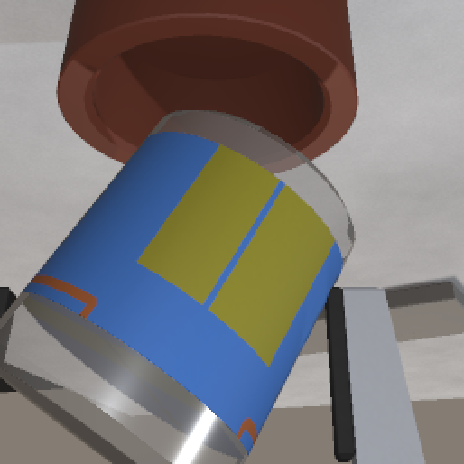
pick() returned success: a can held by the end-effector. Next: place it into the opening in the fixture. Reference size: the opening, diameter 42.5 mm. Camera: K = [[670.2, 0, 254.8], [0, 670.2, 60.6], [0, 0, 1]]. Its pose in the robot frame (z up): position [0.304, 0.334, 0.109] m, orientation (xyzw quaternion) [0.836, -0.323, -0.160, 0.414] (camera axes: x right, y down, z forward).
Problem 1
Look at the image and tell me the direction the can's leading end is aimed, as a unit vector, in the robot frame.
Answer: [0.34, -0.37, -0.87]

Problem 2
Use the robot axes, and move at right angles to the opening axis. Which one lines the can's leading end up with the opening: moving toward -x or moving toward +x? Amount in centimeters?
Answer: -x, 0.6 cm

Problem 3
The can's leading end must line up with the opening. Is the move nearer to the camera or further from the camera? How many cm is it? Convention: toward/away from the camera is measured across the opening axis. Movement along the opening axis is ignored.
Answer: nearer, 0.1 cm

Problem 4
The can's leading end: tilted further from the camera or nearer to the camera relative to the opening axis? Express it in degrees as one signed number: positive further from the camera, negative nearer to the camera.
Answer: 1.4

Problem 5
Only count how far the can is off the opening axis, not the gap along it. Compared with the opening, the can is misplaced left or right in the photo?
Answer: Right

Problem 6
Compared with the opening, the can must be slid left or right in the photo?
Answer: Left

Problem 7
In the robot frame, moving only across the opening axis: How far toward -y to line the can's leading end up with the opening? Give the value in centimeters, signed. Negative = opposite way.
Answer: -0.7

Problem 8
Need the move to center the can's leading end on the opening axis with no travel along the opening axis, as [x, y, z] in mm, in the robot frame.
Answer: [-5.6, 6.8, 0.0]

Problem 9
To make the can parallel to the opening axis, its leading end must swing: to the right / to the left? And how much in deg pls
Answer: left, 29.9°

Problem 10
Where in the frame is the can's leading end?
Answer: (255, 182)

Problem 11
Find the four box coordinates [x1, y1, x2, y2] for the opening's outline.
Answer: [91, 40, 324, 167]

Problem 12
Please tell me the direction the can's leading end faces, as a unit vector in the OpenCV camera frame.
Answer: [0.50, -0.66, 0.56]

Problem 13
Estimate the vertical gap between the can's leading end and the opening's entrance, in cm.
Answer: 1.3 cm

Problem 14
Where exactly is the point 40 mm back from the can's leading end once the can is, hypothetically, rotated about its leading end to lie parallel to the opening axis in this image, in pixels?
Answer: (256, 446)

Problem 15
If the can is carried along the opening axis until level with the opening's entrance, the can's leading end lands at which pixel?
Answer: (255, 116)
